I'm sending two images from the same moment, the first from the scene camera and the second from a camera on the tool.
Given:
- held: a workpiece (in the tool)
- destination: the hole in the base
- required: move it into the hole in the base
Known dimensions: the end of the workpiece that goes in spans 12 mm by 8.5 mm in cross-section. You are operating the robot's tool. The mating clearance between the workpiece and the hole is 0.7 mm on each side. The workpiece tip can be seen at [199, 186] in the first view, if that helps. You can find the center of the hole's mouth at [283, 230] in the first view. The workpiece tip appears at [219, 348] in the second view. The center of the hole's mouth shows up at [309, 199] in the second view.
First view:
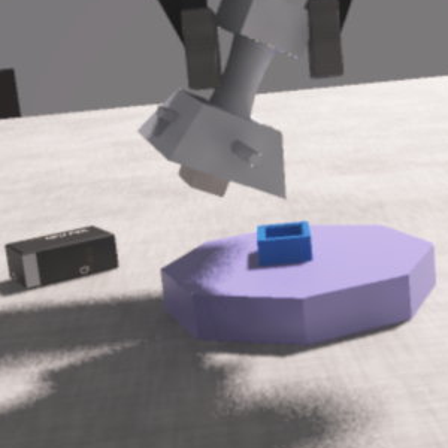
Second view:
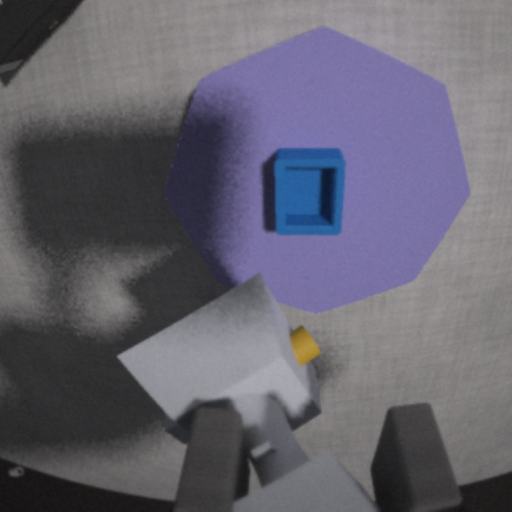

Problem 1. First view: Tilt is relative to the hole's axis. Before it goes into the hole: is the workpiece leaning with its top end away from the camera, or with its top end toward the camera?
away
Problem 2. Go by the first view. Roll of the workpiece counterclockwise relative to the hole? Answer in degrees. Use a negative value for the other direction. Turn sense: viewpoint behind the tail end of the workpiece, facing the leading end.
20.7
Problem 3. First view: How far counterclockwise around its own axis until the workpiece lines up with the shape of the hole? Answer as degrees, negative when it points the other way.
-20.7
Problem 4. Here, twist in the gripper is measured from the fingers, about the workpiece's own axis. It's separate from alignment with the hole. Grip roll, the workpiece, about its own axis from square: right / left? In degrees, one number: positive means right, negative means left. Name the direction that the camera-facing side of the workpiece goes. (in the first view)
21.5
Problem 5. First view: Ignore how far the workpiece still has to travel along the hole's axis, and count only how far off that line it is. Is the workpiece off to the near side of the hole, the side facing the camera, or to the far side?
near
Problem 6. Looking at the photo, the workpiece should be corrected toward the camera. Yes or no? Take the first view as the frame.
No
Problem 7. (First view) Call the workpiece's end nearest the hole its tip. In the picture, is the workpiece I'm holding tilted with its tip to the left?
Yes
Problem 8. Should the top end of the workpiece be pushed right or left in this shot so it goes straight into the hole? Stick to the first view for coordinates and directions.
Left.
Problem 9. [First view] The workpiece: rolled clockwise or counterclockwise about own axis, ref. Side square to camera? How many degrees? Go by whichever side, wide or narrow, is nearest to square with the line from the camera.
counterclockwise, 19.9 degrees
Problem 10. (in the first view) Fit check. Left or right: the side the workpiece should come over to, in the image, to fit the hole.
Right
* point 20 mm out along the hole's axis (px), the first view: [276, 156]
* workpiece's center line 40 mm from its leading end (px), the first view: [261, 25]
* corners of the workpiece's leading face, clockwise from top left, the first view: [178, 175], [208, 185], [222, 197], [190, 187]
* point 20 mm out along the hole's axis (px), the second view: [315, 254]
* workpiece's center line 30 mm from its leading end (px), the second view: [283, 467]
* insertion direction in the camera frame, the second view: [0.00, -0.40, 0.92]
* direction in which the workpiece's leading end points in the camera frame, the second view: [-0.45, -0.31, 0.84]
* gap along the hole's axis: 18.4 mm
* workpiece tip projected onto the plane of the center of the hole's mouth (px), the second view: [230, 291]
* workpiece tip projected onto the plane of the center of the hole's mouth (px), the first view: [208, 262]
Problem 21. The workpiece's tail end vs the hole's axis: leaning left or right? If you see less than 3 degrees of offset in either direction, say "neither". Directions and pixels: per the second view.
right
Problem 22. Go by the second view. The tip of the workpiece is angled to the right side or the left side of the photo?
It is angled to the left side.
